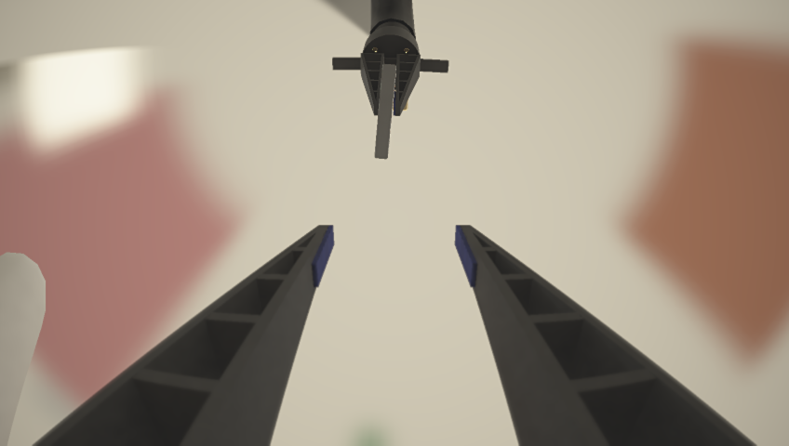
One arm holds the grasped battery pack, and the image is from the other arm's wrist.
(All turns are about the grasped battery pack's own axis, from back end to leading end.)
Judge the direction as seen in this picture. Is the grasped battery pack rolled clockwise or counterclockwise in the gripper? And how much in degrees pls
Clockwise, 4°

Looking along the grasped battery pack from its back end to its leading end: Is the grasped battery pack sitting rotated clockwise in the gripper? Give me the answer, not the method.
No

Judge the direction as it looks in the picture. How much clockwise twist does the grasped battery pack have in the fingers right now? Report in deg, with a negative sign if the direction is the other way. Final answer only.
4

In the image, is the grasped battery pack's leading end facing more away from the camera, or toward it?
Toward
